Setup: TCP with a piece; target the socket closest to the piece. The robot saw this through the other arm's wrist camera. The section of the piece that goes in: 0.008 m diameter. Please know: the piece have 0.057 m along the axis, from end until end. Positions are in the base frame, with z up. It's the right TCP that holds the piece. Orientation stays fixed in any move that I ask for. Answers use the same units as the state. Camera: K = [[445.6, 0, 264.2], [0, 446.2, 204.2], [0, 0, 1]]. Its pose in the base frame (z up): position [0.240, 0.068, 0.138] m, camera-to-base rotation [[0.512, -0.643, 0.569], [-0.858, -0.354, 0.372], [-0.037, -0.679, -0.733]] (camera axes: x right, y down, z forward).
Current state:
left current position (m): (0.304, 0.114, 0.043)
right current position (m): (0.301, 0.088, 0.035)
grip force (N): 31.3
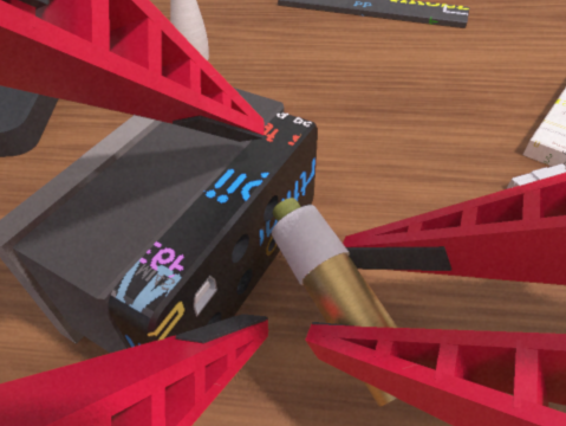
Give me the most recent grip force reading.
31.3 N
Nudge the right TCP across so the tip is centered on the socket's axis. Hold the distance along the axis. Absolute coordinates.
(0.302, 0.088, 0.031)
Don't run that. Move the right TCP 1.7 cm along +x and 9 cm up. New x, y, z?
(0.318, 0.088, 0.125)
